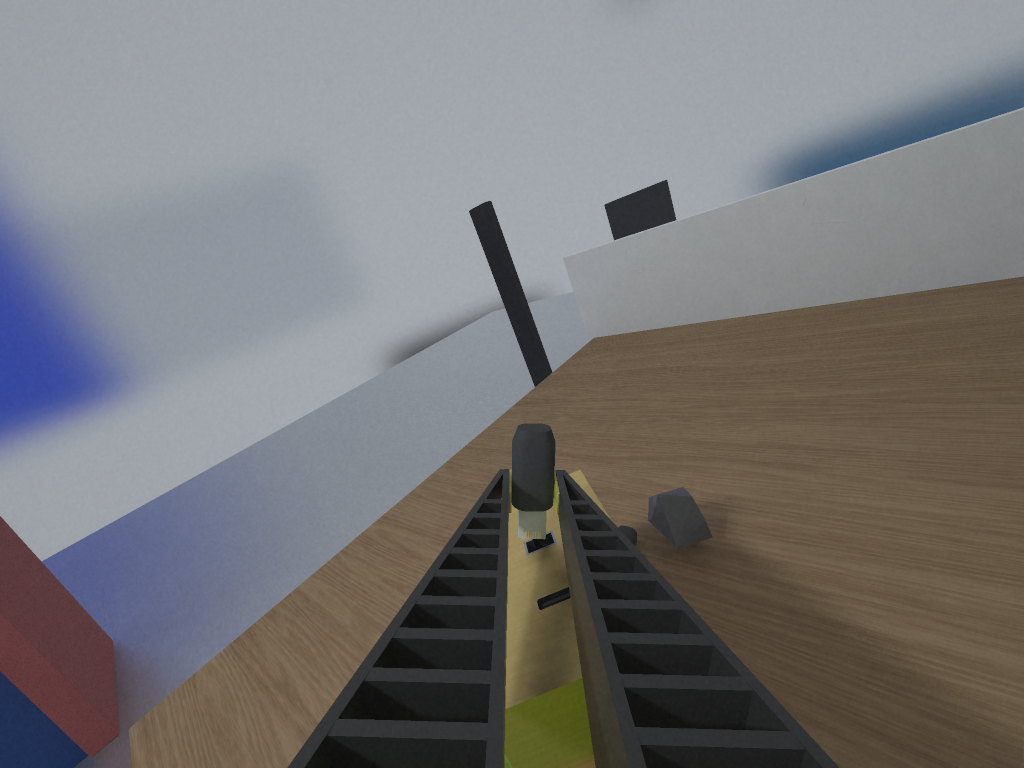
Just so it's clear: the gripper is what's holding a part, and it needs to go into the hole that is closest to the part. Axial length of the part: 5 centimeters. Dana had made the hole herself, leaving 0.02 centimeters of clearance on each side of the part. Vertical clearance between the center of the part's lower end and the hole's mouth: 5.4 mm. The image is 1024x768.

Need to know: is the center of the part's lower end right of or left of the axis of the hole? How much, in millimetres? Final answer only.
2 mm left
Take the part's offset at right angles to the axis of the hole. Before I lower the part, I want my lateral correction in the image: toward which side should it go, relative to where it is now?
The right.
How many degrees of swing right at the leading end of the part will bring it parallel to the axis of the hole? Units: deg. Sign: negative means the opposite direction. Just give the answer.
21
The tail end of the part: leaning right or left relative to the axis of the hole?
right
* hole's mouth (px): (539, 542)
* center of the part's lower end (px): (531, 534)
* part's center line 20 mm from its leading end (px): (532, 493)
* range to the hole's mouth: 19.0 cm
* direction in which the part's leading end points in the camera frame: [0.00, 0.96, 0.27]
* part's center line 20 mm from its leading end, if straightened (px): (515, 497)
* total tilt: 21°
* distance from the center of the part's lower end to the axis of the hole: 2 mm
